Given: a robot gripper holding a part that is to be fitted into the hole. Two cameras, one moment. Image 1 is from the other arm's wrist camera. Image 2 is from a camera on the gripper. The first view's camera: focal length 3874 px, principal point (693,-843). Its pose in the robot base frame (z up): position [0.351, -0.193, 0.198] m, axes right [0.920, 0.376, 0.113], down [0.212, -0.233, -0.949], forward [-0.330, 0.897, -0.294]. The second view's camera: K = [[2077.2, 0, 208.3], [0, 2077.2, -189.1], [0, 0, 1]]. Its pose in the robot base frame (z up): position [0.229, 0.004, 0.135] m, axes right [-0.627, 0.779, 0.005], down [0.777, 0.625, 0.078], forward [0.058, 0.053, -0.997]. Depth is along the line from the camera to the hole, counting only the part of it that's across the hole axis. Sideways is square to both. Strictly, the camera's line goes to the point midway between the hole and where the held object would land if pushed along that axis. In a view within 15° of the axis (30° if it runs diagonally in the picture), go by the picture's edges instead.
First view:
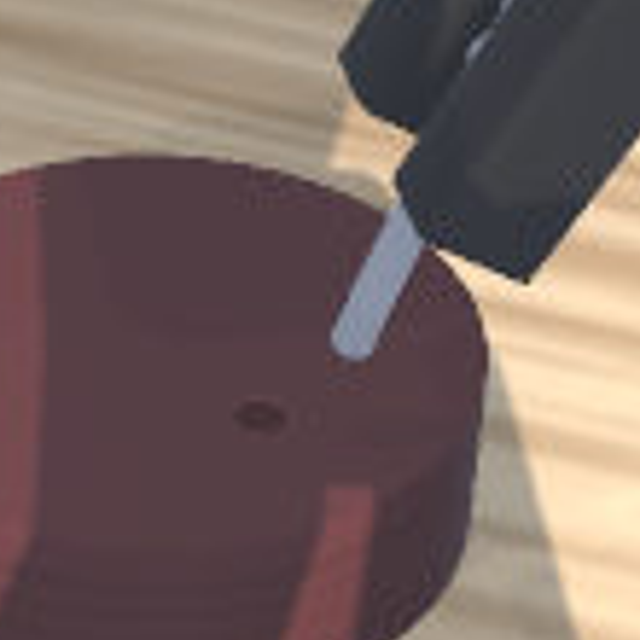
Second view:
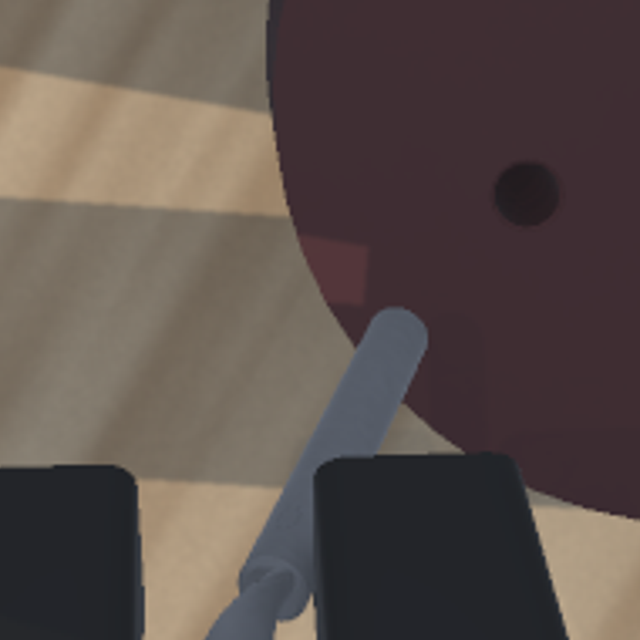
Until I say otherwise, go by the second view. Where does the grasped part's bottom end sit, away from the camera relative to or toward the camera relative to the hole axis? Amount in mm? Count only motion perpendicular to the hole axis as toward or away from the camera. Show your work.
The second view: leading end at (400,332), hole at (527,195)
The first view: leading end at (350,343), hole at (261,413)
Let g be the gap along the axis, d the offset away from the second view's camera, and s the offset to the right in the second view
s ≈ -9.6 mm
In the second view it looks 2.7 mm out along the axis: 0.3 g + 0.95 d + 0.12 s = 2.7
In the first view it looks 5.4 mm out along the axis: 0.81 g + 0.35 d + 0.46 s = 5.4
Solving: g = 12.0 mm, d = 0.3 mm
Answer: Away, 0.3 mm

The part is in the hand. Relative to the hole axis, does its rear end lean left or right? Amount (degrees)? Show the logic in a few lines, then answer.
Leading end at (400,332)
20 mm back along its center line: (296,542)
If it were straight, that would be at (444,482)
The difference has a component of 162.2 px left
At about 22.69 px/mm, that's 162.2 / 22.69 = 7.1 mm
Its rear end leans asin(7.1 / 20) = 21° that way, so its leading end points right
Answer: Left, 21°

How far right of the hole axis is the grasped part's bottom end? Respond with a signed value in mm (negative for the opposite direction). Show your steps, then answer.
Leading end at (400,332), hole at (527,195)
Gap along the axis ≈ 11.9 mm
Pushed straight in, it lands at (380,265)
Its miss has a component of 162.9 px left
Scale that way ≈ 17.0 px/mm
Offset = 162.9 / 17.0 = 9.6 mm
Answer: -9.6

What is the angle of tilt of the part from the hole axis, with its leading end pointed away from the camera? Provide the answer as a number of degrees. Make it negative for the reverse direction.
-1
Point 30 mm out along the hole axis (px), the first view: (293,71)
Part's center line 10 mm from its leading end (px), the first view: (392,257)
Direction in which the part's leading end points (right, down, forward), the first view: [-0.35, 0.78, 0.51]
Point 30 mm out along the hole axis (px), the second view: (634,373)
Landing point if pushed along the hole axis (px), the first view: (337,478)

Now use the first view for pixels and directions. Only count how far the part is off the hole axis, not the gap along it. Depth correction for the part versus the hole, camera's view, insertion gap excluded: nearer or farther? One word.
farther

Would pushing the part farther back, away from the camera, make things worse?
No
